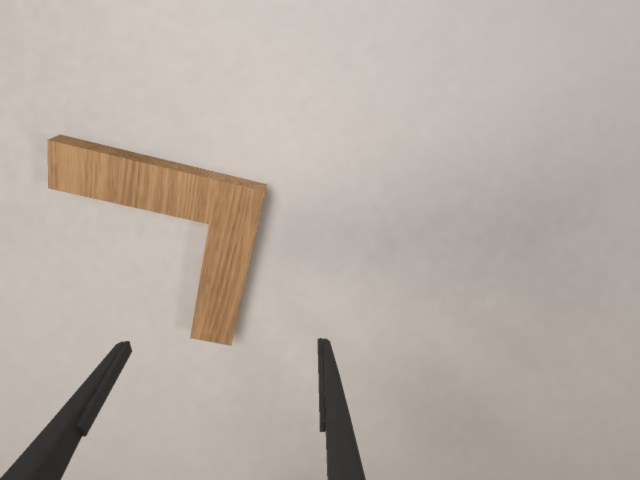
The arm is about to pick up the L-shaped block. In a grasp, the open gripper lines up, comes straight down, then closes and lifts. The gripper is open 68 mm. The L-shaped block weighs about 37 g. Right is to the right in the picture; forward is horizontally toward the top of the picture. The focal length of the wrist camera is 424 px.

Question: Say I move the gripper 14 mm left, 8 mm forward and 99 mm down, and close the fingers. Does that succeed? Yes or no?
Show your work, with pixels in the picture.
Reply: Open fingertips: [169, 217] and [290, 216]
Their height above the table: 4 mm
Way in: clear.
The fingers overlap it by 8 mm from their tips.
Width at the pads: 28 mm
Once gripped, the pads press on it about 15° from head-on.
Weight: about 37 g
Center of mass: [189, 230], 21 mm horizontally from the middle of where it's gripped
The pads can hold that.
Answer: Yes

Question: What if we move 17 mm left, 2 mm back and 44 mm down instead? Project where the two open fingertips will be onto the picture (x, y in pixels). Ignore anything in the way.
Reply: [129, 285] and [278, 283]

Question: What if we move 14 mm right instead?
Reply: [171, 345] and [356, 342]

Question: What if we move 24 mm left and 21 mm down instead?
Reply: [91, 311] and [257, 309]

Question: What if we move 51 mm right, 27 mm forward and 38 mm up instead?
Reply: [252, 358] and [512, 354]

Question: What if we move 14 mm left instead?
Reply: [93, 346] and [279, 343]

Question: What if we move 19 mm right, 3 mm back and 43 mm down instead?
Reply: [209, 287] and [356, 286]

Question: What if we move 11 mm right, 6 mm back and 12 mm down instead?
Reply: [172, 336] and [343, 334]
